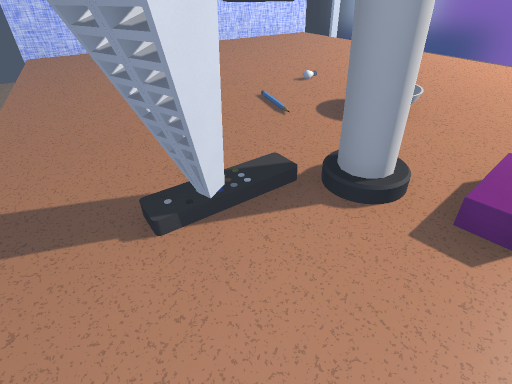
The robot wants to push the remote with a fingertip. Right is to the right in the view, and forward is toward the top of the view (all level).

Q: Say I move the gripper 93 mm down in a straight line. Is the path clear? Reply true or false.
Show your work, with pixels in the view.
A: Path of the gripper's tip: [211, 188] to [225, 295]
Height above the table: 88 mm to -5 mm
After 87 mm, a finger hits the table at [218, 296].
Answer: false
